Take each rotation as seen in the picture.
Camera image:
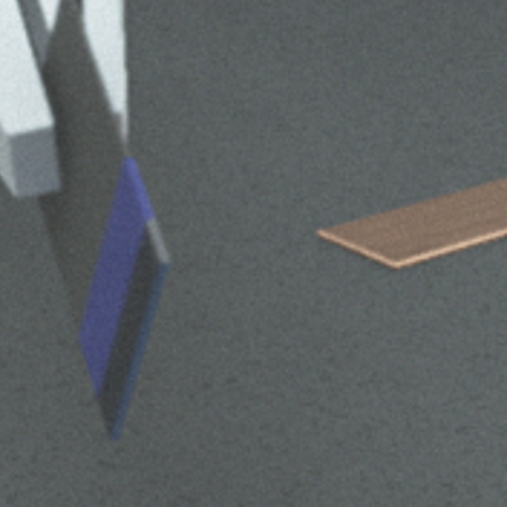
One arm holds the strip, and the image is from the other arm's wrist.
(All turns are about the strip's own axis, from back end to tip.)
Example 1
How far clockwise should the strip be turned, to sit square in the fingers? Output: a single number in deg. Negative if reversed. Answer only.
-14.3
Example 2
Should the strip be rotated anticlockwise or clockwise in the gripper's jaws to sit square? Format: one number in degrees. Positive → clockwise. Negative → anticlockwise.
-14.3
